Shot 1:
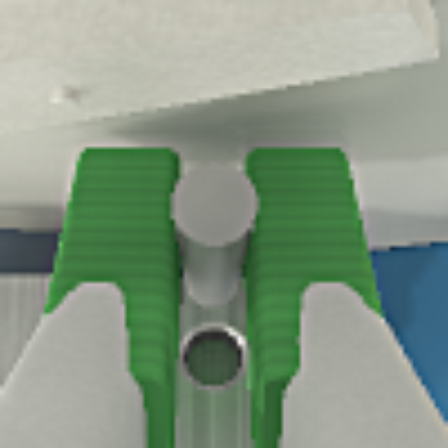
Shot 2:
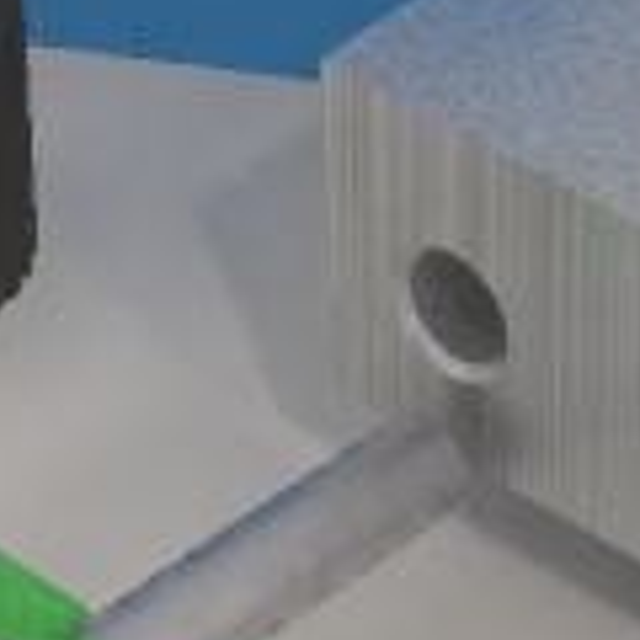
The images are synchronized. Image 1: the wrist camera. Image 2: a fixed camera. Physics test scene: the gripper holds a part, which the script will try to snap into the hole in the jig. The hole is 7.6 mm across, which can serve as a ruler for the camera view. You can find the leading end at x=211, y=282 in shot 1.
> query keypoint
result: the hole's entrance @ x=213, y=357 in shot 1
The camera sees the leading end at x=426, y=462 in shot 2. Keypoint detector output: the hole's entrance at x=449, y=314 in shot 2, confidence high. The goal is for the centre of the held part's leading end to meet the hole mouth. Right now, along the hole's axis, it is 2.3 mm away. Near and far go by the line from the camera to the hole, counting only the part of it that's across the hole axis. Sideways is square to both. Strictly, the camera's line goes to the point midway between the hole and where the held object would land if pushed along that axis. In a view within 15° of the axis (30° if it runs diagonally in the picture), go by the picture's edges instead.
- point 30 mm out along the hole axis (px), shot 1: x=214, y=336
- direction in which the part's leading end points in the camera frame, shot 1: [-0.02, 0.37, 0.93]
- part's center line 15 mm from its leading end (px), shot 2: x=251, y=580
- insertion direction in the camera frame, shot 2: [0.71, -0.40, 0.58]
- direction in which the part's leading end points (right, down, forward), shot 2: [0.71, -0.37, 0.60]
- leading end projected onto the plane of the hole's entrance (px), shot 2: x=452, y=443
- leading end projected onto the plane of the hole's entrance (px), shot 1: x=211, y=284
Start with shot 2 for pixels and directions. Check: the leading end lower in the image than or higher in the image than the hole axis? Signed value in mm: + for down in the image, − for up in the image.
6.2
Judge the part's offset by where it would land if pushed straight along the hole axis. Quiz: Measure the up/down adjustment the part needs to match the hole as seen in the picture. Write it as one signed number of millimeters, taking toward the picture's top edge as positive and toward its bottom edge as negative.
+6.2 mm
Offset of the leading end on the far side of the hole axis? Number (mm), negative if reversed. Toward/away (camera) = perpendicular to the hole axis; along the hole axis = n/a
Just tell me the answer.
7.2
